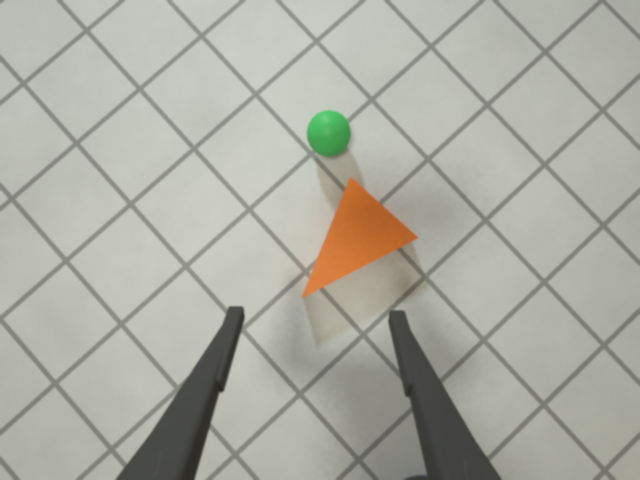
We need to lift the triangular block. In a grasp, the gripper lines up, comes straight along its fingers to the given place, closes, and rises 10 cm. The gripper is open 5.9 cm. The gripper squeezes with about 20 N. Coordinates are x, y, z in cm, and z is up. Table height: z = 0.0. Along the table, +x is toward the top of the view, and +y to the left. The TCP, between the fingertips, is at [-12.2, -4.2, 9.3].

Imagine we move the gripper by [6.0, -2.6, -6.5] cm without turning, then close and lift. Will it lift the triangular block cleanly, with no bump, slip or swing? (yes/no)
no

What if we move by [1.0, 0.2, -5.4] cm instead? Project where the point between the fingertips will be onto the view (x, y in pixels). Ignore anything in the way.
[313, 279]

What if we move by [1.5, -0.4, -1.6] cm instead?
[324, 275]

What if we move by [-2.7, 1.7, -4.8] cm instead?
[285, 347]

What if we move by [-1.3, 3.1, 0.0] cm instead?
[241, 346]
